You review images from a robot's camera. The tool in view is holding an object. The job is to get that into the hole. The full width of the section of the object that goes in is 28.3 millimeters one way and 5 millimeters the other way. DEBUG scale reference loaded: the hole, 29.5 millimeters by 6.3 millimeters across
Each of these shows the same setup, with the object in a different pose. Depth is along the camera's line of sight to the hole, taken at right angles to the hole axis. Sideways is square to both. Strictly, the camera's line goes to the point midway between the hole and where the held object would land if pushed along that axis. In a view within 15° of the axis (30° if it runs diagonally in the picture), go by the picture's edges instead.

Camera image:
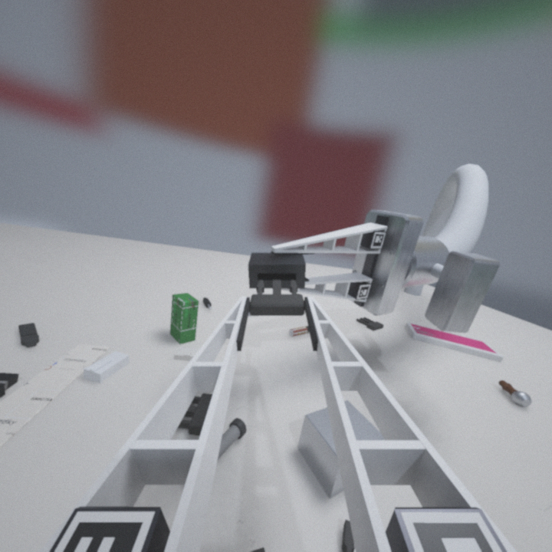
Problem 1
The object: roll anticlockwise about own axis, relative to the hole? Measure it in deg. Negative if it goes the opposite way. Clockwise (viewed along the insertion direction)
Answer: 0.0
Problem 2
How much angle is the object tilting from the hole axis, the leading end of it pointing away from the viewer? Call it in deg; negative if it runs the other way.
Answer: 0.0
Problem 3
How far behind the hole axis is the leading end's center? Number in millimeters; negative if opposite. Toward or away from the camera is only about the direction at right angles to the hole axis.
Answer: 0.0
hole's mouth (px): [276, 276]

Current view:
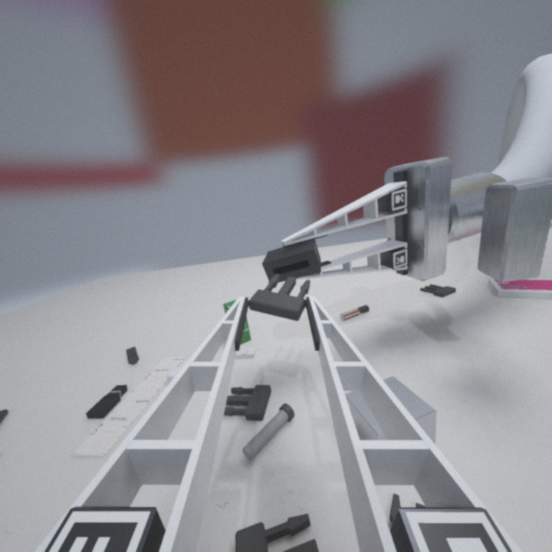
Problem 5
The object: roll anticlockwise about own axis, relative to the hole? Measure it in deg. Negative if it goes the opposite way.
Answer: -18.7
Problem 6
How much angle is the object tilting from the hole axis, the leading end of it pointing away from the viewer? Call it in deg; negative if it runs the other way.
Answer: -6.7
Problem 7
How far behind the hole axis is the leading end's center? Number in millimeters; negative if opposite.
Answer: -1.8
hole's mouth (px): [291, 268]

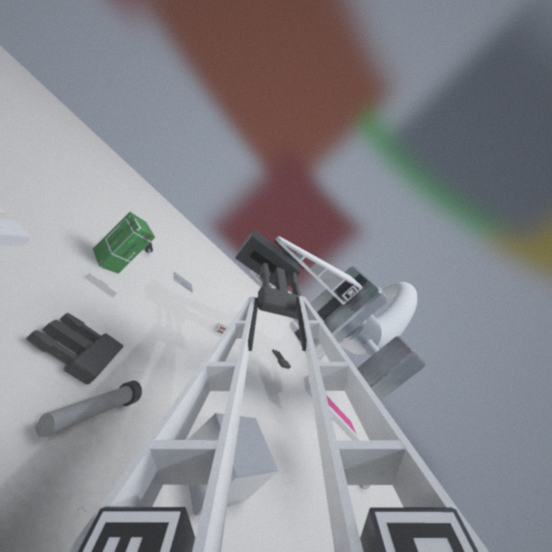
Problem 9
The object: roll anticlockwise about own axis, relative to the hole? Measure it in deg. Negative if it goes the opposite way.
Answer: 12.2
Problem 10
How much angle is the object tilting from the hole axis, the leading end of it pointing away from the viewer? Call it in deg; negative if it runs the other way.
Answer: -23.8
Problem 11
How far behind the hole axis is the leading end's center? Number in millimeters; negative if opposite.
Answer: 3.0
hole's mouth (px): [268, 265]

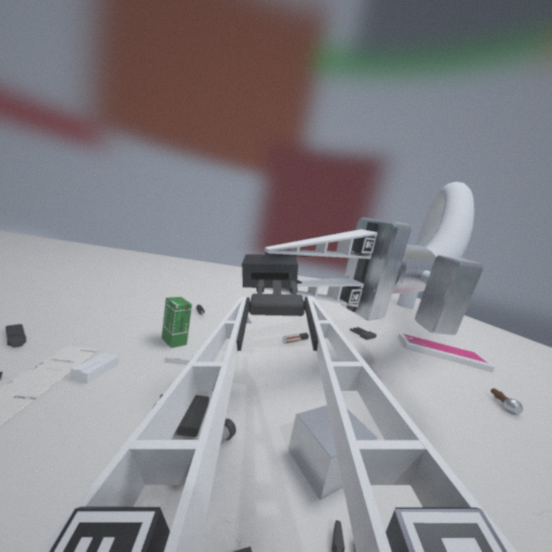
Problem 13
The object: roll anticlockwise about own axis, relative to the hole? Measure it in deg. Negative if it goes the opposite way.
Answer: -0.5
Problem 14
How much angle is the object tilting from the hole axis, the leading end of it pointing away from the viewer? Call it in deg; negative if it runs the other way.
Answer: -3.8
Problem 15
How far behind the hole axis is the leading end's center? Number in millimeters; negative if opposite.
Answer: -0.2
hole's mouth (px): [269, 276]

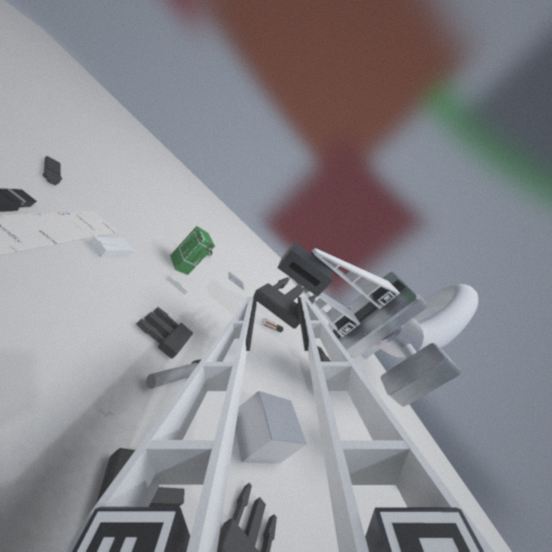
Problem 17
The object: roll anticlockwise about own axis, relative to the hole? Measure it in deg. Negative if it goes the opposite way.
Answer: 10.9
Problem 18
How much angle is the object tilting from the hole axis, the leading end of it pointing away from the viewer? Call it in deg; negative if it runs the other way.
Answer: 2.2
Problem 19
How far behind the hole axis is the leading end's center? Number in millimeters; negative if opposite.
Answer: -1.2
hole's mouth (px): [304, 274]

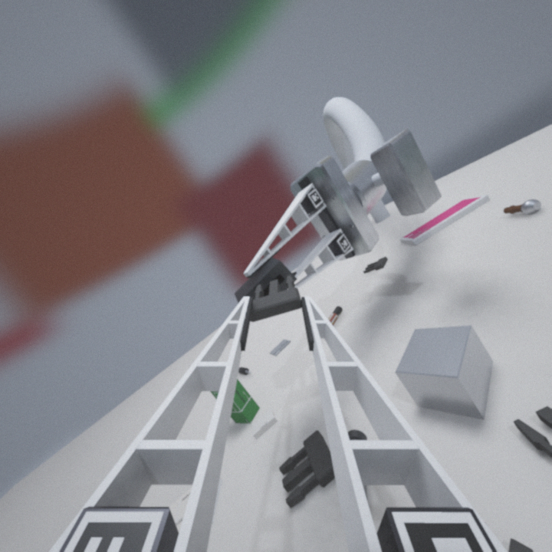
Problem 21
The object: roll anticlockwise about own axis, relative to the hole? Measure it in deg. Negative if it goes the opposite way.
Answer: -22.4
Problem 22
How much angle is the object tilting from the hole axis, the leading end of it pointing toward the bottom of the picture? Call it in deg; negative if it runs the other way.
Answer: -14.0
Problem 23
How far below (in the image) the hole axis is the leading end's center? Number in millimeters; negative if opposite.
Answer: -6.4
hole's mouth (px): [268, 290]

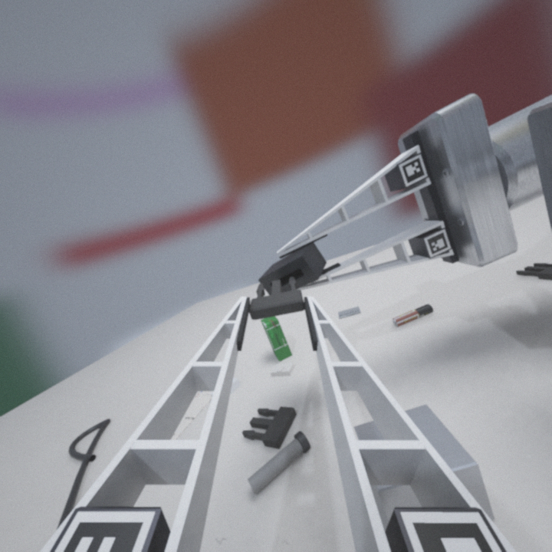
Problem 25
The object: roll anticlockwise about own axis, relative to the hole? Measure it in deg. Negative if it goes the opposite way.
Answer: -24.2
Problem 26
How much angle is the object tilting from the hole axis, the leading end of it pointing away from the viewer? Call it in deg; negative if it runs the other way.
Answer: 17.1
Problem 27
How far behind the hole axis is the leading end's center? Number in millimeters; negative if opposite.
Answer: 3.7
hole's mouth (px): [286, 279]

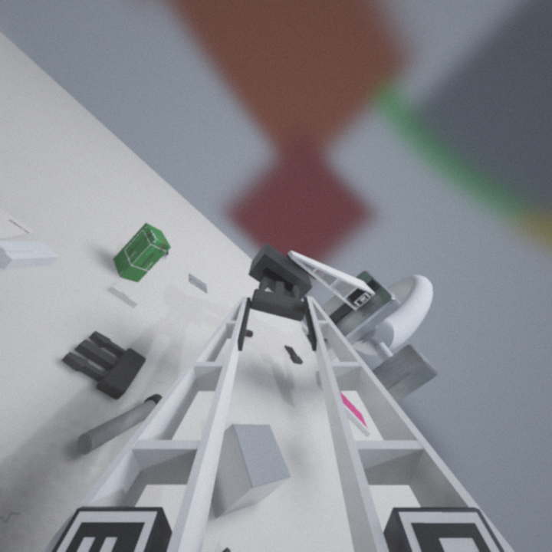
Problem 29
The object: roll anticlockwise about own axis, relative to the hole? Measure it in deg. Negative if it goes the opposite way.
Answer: 21.6
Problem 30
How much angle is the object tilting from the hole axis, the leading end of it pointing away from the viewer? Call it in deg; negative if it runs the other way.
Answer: 1.8
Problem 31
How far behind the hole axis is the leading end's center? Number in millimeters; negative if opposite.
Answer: 1.7
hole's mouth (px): [280, 281]
